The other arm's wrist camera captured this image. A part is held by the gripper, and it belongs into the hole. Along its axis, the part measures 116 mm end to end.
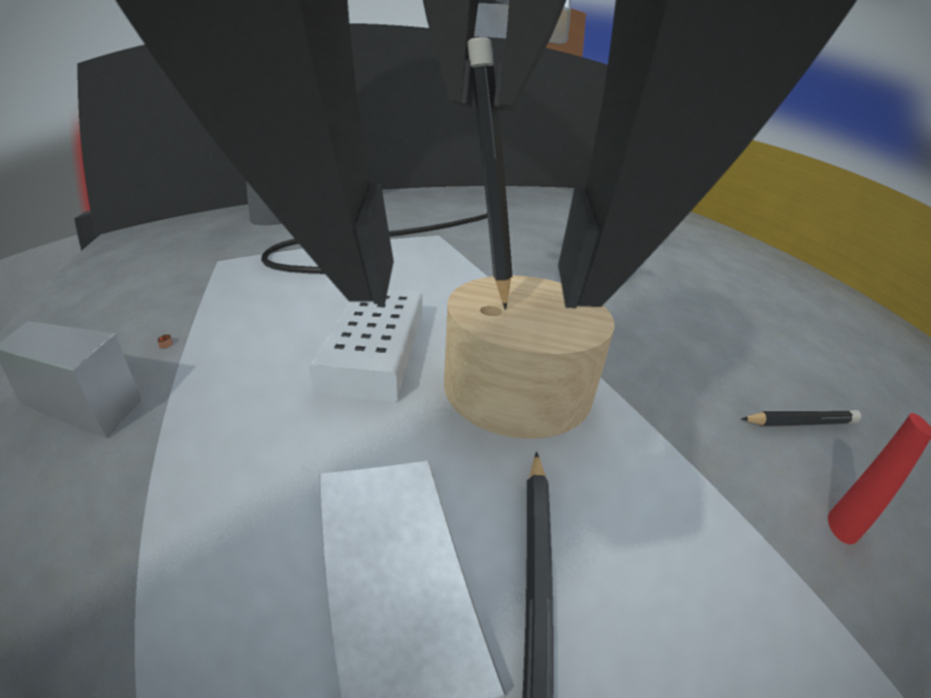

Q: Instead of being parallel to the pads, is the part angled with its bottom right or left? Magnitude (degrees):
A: 10° right

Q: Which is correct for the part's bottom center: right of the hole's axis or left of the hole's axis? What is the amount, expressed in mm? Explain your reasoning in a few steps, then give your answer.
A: Bottom at [505, 309], hole at [491, 310]
Gap along the axis ≈ 0.2 mm
Pushed straight in, it lands at [505, 309]
Its miss has a component of 14.1 px right
Scale that way ≈ 2.22 px/mm
Offset = 14.1 / 2.22 = 6.4 mm
Answer: 6.4 mm right

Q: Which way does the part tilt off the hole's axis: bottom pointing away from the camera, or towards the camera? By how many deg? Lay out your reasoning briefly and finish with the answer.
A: If it were straight, the part would be seen about 64° from end-on
It's seen about 63° from end-on
Its tail end leans 64 - 63 = 1° towards the camera, so its bottom points away from the camera
Answer: 1° away

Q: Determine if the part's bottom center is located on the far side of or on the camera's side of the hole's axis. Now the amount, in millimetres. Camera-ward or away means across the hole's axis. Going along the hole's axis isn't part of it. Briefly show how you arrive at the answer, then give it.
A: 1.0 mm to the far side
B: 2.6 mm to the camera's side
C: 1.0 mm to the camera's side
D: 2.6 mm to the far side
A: Bottom at [505, 309], hole at [491, 310]
Gap along the axis ≈ 0.2 mm
Pushed straight in, it lands at [505, 309]
Its miss has a component of 2.6 px away from the camera
Scale that way ≈ 0.99 px/mm
Offset = 2.6 / 0.99 = 2.6 mm
Answer: D

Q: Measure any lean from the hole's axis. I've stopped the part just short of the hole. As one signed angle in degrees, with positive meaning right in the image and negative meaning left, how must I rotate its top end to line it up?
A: 10°

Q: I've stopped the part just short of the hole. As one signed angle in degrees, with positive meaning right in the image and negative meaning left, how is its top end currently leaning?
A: -10°

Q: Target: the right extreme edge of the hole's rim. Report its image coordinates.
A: [502, 312]

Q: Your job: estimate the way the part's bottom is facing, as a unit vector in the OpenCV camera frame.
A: [0.11, 0.85, 0.52]

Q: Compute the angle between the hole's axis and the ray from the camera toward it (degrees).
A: 63
